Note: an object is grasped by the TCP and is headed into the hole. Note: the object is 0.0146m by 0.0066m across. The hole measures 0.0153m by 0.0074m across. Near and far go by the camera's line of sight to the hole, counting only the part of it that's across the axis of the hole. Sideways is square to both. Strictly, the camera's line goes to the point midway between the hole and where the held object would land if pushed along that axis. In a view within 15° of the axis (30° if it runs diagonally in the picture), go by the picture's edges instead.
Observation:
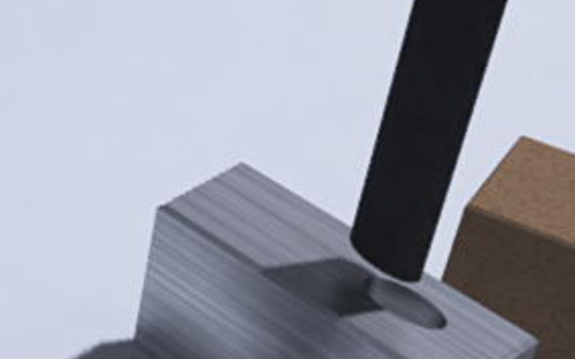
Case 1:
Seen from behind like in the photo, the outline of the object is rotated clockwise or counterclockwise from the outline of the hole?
clockwise

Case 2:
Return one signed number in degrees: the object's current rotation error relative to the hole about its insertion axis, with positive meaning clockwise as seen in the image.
8.4

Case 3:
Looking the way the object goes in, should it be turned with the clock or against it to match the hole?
Against it

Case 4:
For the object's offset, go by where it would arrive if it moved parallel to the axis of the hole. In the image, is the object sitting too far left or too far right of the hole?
Left

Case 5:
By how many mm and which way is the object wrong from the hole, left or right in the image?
4.8 mm left

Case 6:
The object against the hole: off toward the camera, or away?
away
